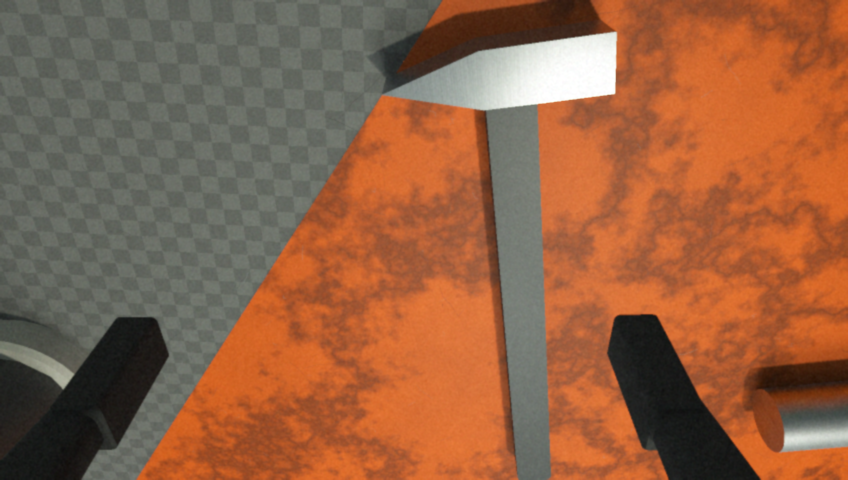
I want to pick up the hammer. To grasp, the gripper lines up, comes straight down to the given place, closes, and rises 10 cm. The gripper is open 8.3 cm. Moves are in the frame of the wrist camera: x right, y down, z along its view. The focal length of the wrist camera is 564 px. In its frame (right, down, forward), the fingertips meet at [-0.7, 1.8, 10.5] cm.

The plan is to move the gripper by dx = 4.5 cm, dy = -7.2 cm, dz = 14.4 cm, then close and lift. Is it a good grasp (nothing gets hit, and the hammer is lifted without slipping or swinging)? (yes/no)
yes
